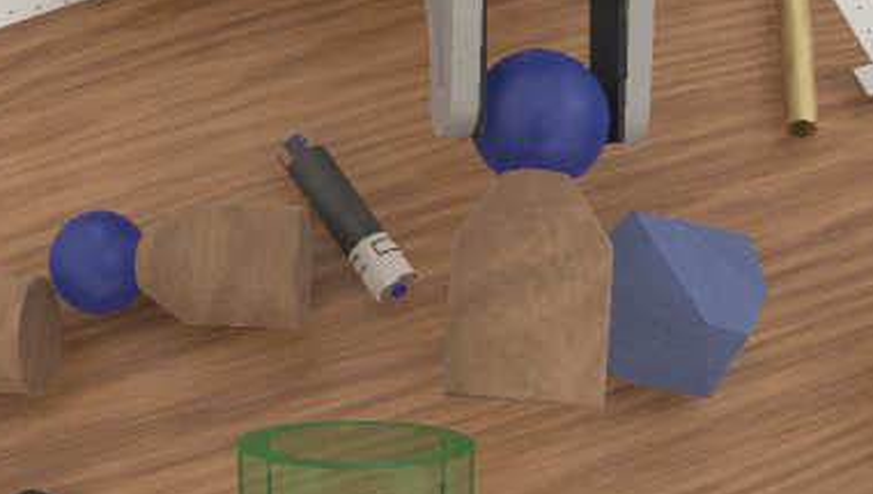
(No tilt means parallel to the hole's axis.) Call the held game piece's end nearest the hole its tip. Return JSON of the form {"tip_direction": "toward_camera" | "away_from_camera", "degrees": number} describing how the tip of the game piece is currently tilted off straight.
{"tip_direction": "toward_camera", "degrees": 9}
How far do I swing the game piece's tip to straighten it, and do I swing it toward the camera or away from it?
9°, away from the camera
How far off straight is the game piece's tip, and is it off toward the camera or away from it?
9°, toward the camera
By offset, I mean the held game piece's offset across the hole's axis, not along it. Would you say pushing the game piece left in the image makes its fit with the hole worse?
No
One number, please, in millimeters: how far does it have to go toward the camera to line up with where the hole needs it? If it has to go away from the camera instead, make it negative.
+10.6 mm
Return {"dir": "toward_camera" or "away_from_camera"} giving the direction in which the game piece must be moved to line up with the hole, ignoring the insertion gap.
{"dir": "toward_camera"}
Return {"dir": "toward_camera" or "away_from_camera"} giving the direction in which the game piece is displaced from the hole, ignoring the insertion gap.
{"dir": "away_from_camera"}
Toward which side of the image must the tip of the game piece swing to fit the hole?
Right
